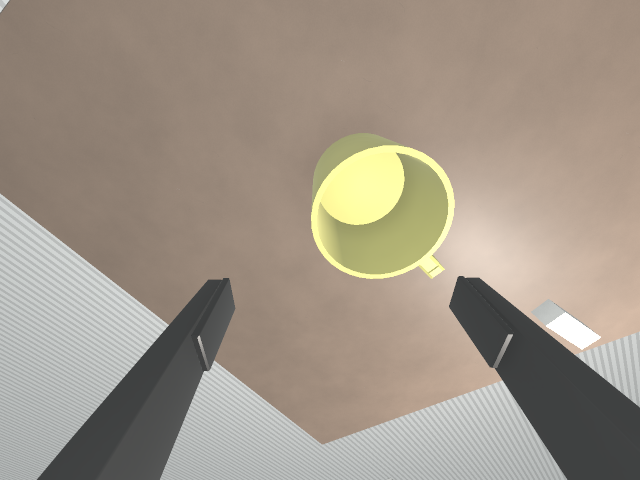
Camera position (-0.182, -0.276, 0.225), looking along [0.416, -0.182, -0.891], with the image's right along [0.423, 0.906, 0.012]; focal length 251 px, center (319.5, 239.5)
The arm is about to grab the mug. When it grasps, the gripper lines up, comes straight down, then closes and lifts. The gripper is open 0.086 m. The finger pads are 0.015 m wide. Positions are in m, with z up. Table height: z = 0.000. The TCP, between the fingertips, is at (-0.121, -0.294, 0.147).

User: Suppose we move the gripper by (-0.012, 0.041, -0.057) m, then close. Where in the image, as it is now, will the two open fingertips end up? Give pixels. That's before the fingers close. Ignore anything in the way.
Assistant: (316, 183) and (473, 182)

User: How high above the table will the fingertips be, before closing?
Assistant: 0.089 m

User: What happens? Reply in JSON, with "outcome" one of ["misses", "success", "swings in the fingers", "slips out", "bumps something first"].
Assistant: {"outcome": "misses"}
